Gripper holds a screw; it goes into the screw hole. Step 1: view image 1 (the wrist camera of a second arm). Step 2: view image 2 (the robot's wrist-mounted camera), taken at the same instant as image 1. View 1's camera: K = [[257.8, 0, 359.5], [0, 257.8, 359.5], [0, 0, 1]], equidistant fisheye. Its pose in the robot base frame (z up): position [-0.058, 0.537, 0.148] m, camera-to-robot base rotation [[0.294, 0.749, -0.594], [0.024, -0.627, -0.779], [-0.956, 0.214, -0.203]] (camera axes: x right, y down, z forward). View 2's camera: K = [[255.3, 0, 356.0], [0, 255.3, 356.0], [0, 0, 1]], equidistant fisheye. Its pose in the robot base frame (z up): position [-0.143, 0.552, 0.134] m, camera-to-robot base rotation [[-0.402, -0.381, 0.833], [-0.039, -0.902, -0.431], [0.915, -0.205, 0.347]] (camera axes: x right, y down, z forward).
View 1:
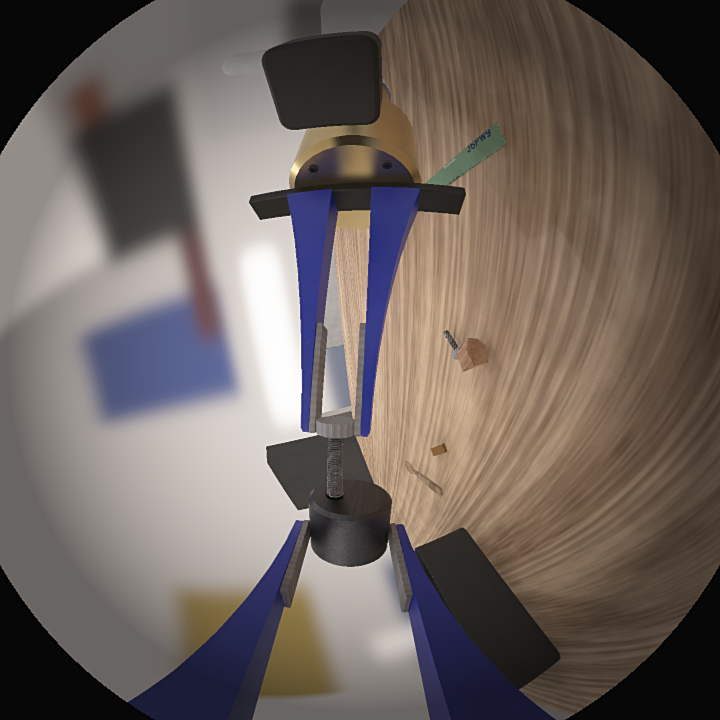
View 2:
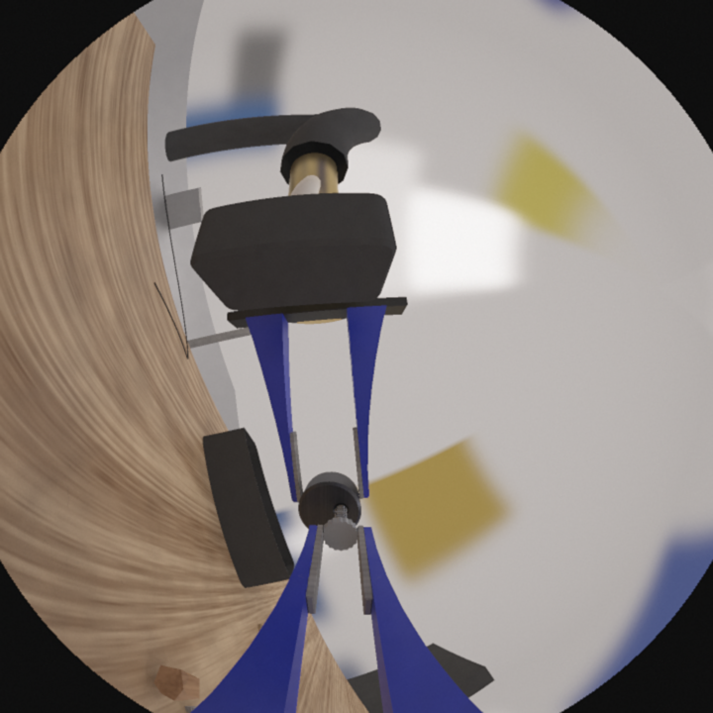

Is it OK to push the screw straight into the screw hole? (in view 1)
Yes. It's lined up and straight, so slide it straight in.
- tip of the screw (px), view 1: (334, 494)
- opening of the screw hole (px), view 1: (334, 495)
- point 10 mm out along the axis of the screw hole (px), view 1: (335, 472)
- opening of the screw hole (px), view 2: (341, 509)
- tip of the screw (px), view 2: (341, 510)
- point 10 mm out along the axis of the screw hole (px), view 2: (340, 517)
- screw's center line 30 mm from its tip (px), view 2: (340, 536)
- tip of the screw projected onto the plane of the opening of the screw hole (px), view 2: (341, 509)
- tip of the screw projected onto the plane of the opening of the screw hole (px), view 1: (334, 495)
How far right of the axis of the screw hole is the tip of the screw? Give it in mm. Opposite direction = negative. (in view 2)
0.0
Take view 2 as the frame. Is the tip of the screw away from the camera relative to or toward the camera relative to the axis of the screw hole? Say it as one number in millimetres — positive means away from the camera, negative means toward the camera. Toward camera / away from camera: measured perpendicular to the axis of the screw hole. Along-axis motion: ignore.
0.0
